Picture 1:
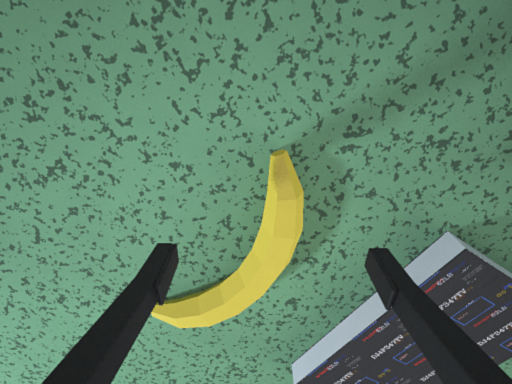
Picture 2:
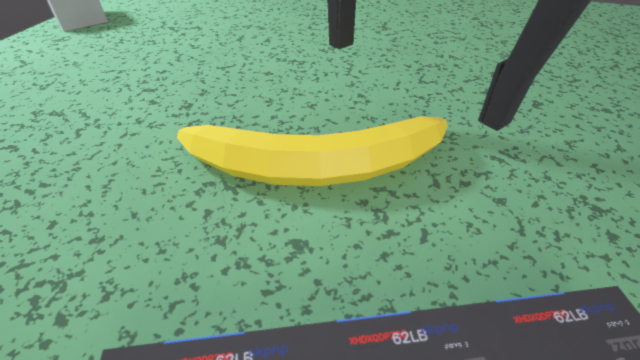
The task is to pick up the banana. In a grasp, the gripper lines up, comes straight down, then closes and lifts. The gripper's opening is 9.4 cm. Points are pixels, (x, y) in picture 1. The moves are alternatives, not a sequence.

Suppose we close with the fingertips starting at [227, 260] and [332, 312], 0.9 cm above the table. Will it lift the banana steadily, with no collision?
Yes

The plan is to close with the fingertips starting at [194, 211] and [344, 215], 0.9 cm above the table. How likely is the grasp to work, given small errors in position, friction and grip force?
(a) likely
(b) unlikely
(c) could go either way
a

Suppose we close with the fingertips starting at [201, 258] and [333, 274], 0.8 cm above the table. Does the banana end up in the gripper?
Yes.

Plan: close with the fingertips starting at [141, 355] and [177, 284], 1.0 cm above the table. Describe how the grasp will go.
It slips out as the fingers close.

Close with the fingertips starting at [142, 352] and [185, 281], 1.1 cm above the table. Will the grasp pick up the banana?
No

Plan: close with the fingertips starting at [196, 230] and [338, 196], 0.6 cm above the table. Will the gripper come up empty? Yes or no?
No

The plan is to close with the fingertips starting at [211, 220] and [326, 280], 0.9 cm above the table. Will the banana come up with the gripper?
Yes

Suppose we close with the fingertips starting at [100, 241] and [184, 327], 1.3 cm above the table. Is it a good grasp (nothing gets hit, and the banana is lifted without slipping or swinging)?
No.

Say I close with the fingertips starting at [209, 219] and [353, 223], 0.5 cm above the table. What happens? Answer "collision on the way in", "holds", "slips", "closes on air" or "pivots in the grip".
holds
